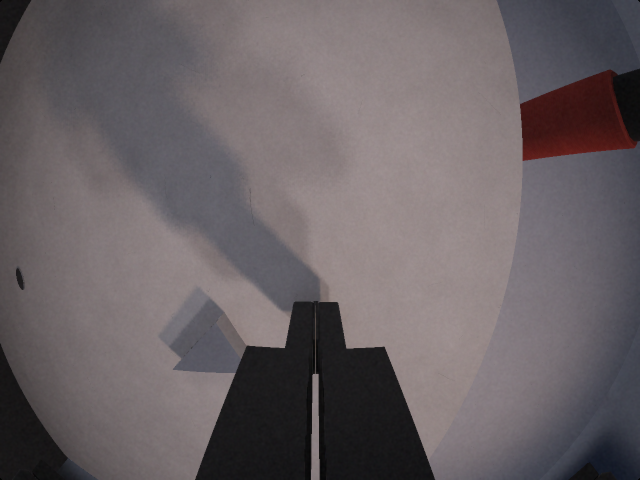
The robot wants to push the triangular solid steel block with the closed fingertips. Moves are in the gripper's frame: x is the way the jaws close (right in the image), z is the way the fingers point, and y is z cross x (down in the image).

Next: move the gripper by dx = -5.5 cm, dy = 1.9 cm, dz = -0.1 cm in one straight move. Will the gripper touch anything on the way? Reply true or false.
true

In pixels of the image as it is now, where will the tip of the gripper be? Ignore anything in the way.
(215, 341)

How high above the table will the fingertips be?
0.7 cm

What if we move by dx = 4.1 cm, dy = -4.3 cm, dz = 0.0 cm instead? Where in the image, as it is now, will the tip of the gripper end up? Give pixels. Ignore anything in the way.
(404, 233)
